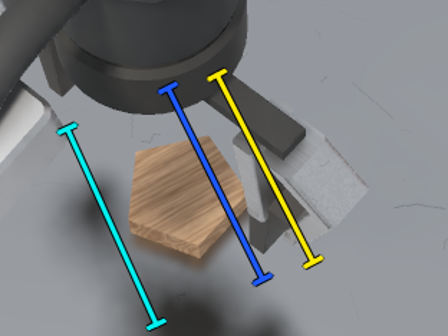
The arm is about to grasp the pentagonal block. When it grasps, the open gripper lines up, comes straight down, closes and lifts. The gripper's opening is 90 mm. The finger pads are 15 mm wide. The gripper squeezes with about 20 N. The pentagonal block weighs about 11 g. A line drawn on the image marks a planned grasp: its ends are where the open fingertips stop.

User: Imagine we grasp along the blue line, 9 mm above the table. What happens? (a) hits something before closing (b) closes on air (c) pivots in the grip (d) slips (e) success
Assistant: e
